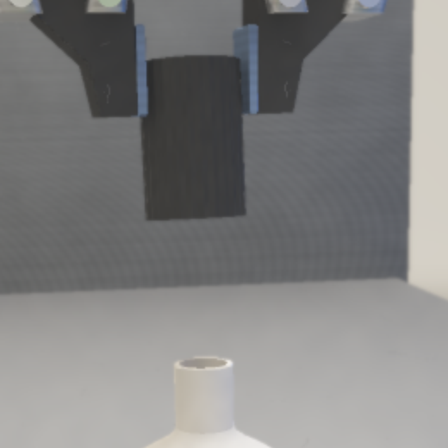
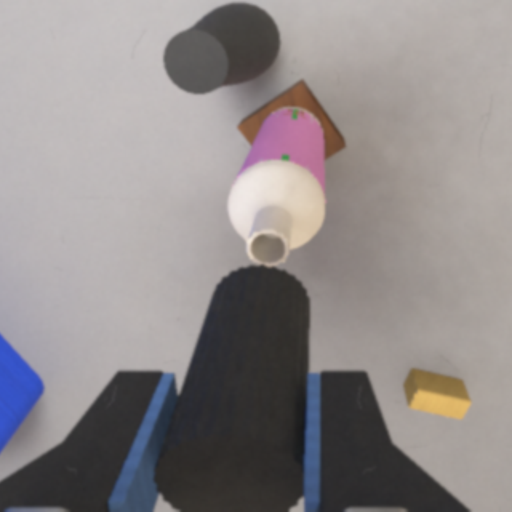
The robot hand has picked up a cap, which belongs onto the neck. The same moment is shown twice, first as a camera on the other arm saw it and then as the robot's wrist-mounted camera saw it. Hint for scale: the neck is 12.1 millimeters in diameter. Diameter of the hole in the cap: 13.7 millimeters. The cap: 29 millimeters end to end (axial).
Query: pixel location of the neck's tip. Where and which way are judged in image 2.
(267, 248)

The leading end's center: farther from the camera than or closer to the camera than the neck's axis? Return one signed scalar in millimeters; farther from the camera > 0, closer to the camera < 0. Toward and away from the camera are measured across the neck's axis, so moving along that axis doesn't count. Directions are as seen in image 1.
-9.4

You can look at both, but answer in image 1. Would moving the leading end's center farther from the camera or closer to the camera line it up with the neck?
farther

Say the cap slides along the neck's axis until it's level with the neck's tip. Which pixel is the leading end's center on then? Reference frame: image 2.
(277, 220)

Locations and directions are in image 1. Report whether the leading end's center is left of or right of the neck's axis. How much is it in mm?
left, 0.8 mm

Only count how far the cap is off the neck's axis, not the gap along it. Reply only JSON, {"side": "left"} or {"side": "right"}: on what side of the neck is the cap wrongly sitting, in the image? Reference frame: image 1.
{"side": "left"}

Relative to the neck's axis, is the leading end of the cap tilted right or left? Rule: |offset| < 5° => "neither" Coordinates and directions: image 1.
neither

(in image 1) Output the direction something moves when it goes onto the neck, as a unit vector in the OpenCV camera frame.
[0.03, 0.97, 0.22]

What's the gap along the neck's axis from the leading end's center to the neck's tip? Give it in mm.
30.2 mm

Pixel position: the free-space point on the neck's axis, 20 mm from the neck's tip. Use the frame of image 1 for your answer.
(200, 265)

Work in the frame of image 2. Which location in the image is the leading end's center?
(261, 303)

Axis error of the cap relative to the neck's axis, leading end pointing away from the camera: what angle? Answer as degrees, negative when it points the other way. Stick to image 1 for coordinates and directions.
-3

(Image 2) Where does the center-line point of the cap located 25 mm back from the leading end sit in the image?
(236, 451)

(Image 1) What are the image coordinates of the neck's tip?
(203, 363)

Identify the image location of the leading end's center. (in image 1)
(195, 217)

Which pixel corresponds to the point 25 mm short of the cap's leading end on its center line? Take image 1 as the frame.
(189, 81)

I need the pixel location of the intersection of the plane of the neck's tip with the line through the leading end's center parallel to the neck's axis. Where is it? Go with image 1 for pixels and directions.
(199, 373)
